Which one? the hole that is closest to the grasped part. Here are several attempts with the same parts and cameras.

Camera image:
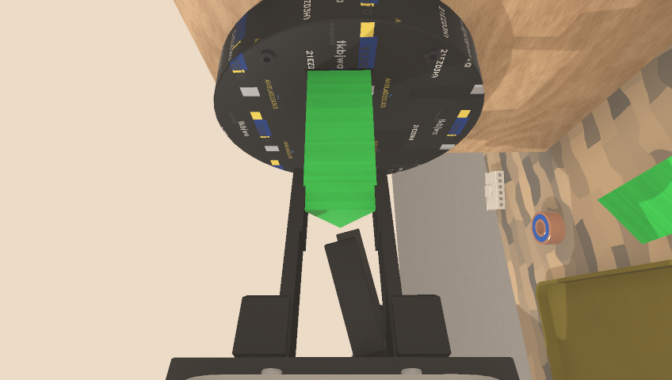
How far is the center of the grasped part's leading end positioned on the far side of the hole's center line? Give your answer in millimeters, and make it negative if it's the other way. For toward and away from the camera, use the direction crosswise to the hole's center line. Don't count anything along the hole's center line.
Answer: 0.0
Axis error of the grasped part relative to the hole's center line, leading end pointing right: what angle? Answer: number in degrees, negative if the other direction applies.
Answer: 0
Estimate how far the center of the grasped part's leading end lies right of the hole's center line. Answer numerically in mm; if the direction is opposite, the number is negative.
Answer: 0.0
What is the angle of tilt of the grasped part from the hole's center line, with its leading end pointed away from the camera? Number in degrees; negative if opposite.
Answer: 0
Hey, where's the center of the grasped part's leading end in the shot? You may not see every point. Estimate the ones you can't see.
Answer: [339, 82]
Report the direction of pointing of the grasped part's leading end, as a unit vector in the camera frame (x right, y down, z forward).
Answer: [0.00, -0.93, 0.38]

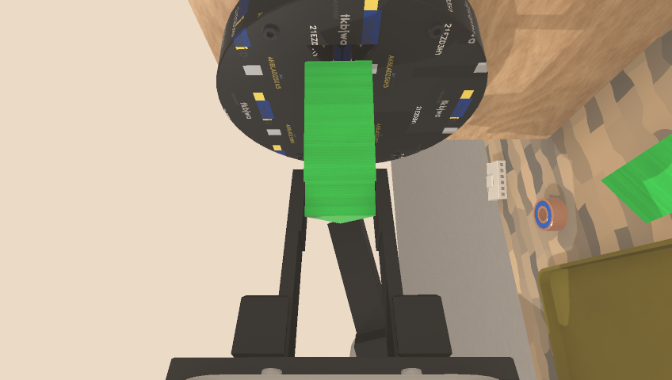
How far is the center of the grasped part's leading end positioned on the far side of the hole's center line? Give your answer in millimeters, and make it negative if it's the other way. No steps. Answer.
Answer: -4.2
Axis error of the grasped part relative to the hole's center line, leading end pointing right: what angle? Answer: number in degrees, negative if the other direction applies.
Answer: 0
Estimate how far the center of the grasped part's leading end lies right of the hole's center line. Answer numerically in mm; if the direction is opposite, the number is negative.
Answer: -1.9
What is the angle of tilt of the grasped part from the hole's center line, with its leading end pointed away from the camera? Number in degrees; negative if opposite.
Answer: -10
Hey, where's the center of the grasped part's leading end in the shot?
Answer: [338, 71]
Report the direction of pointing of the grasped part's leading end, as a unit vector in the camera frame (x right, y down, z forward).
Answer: [-0.01, -0.98, 0.22]

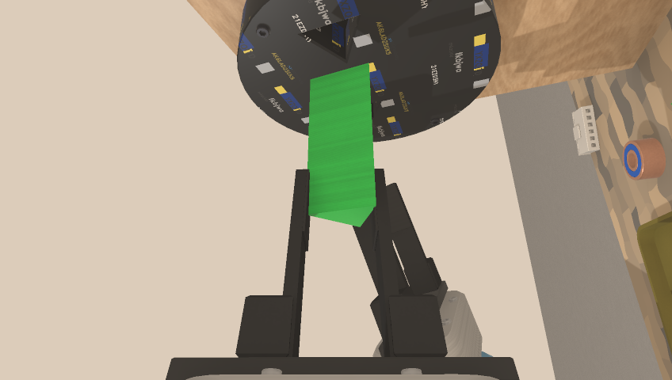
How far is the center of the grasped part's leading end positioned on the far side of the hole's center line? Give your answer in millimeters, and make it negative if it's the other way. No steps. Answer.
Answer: +0.7
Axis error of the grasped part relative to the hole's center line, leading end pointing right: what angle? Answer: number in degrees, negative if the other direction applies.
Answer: 0
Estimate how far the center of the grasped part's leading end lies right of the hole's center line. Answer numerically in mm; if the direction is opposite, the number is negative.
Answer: +4.8
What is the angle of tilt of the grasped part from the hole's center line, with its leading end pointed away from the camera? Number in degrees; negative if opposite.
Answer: +2
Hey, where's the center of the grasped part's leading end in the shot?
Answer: [345, 82]
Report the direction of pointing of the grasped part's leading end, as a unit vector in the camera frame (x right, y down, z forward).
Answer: [0.00, -0.93, 0.38]

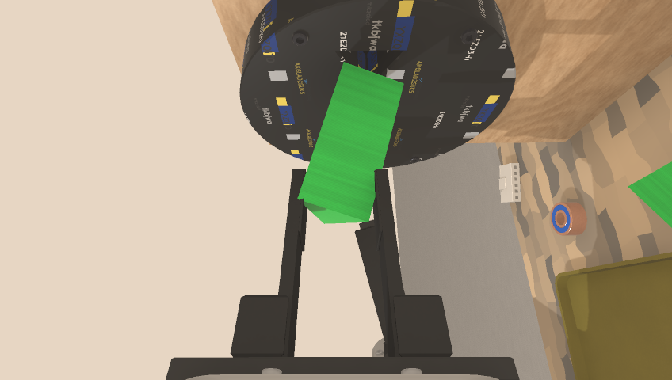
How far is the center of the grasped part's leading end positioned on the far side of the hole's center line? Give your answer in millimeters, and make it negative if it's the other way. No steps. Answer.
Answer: +3.2
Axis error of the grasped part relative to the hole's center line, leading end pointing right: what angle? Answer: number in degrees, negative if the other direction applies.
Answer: +16
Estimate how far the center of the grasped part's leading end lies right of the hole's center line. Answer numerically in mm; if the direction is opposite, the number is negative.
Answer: -0.7
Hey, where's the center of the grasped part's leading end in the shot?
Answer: [369, 83]
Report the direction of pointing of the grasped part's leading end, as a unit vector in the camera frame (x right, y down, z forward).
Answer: [0.27, -0.90, 0.33]

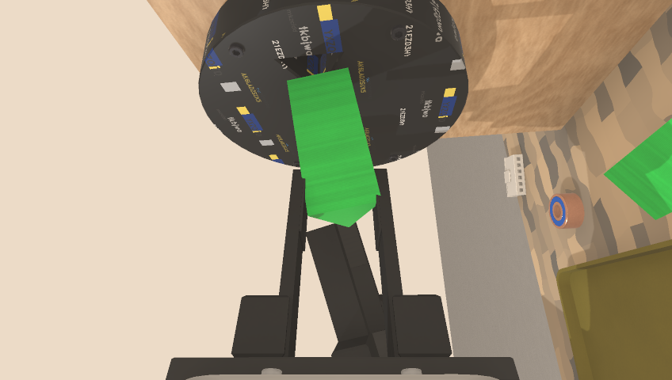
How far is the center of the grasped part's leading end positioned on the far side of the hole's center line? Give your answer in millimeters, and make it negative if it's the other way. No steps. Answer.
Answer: +2.5
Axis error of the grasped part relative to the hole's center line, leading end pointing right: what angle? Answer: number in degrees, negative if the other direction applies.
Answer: -10
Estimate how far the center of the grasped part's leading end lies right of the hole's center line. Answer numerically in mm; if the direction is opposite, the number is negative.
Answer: +3.7
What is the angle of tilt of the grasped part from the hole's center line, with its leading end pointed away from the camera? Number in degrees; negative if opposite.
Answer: +2
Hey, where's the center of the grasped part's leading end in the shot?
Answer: [320, 86]
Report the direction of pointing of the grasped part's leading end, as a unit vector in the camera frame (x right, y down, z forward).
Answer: [-0.18, -0.90, 0.40]

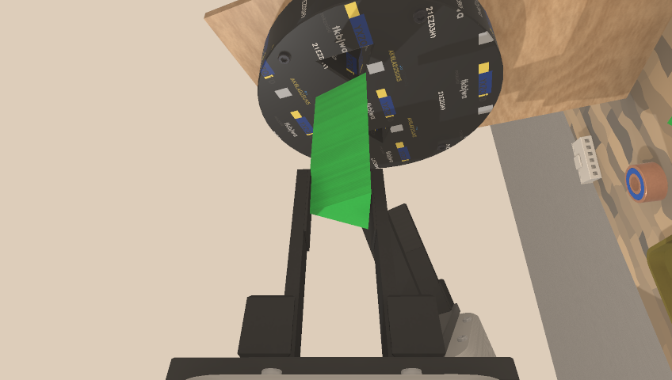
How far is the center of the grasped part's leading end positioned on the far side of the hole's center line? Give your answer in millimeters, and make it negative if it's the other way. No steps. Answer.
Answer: -3.1
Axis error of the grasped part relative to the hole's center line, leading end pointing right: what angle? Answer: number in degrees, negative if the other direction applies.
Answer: 0
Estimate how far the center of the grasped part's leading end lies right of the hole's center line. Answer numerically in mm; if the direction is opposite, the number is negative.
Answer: -1.0
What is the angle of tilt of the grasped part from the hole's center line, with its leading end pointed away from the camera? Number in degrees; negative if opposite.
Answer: +6
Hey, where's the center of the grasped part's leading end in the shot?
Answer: [348, 96]
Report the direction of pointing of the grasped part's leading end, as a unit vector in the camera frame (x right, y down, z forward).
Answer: [0.02, -0.83, 0.55]

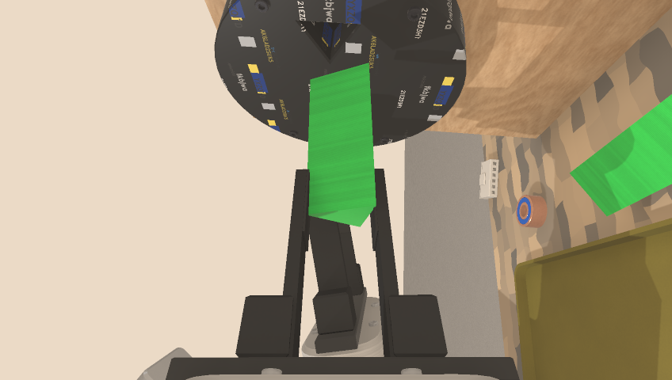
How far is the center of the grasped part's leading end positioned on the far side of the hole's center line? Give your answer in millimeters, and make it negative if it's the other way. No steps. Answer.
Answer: -2.0
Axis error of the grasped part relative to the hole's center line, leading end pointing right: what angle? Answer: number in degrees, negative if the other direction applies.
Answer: -6
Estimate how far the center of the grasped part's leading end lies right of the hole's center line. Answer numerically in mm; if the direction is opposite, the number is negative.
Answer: +10.6
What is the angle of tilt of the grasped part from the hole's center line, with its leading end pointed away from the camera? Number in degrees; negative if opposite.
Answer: +1
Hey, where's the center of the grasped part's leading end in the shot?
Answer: [345, 82]
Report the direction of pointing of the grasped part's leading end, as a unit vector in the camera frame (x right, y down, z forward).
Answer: [0.00, -0.93, 0.38]

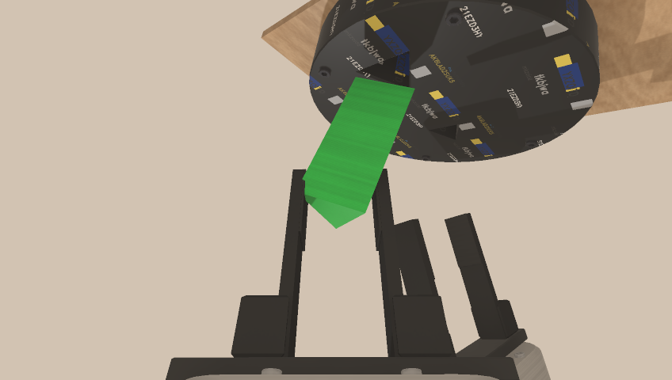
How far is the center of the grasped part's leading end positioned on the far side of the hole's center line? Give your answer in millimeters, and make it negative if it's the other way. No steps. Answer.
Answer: -2.2
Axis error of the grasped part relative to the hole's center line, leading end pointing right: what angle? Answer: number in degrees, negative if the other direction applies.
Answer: +11
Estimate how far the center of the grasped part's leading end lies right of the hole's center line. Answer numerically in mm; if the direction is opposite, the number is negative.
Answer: -1.8
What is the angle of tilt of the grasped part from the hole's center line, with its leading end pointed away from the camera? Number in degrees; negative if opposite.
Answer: +11
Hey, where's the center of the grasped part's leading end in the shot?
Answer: [384, 95]
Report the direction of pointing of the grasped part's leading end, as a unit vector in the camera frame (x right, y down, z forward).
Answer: [0.37, -0.82, 0.44]
